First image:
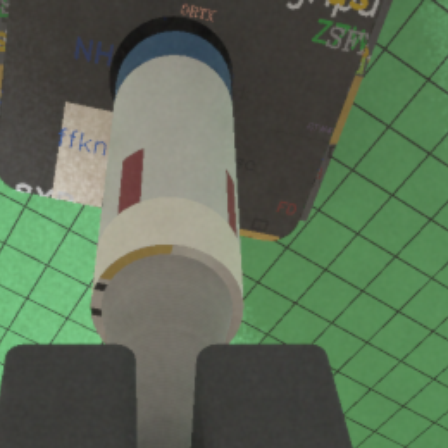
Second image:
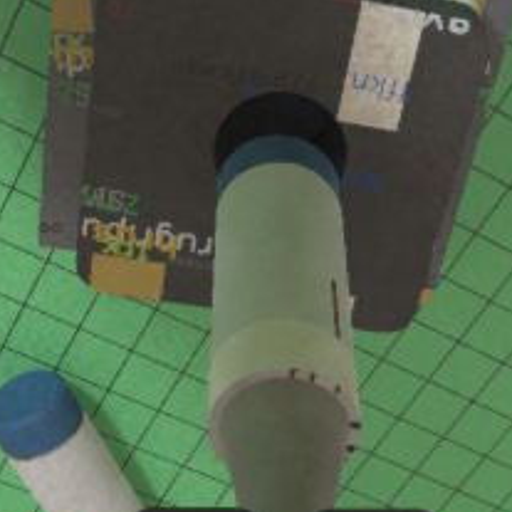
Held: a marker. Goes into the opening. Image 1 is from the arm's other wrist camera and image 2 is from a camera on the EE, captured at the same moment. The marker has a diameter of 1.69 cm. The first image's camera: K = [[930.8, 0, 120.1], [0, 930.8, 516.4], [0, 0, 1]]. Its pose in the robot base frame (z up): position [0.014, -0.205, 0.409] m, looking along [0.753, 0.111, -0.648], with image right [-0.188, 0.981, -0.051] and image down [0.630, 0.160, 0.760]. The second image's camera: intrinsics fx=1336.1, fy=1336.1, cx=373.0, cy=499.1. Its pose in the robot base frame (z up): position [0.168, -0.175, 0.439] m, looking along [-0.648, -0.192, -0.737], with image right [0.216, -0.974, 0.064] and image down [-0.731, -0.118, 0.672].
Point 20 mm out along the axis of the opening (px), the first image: (168,146)
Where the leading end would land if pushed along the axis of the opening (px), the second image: (278,166)

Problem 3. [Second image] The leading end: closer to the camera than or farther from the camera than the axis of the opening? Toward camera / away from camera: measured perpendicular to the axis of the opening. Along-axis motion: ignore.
Farther

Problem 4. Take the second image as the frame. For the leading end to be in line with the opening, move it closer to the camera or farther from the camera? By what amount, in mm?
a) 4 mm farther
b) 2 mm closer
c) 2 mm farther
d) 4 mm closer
b
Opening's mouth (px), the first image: (171,81)
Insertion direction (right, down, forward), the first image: [0.05, -0.76, 0.65]
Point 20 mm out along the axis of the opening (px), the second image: (282,228)
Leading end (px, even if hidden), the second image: (278,187)
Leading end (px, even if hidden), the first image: (173,88)
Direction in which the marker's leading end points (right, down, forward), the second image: [-0.06, -0.67, 0.74]
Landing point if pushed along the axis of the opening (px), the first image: (174,69)
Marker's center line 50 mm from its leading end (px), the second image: (283,409)
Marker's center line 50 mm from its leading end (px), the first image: (167,291)
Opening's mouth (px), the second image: (280,154)
